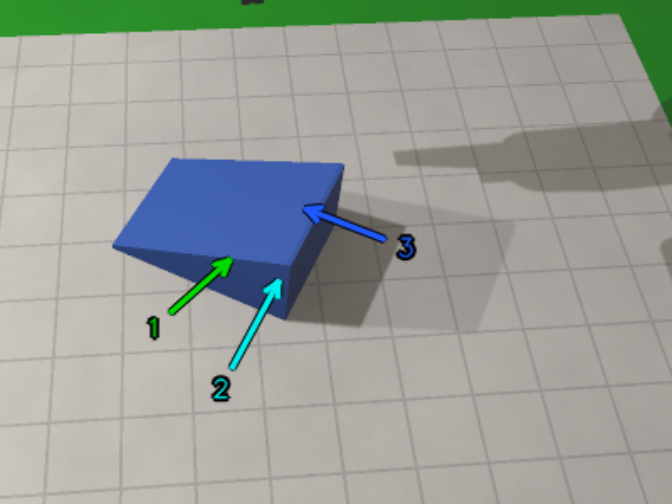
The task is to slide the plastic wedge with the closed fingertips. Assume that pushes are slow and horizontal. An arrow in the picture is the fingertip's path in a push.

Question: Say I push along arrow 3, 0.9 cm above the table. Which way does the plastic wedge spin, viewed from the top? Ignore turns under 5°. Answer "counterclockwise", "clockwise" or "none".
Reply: counterclockwise

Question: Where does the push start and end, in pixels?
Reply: From (383, 238) to (306, 209)
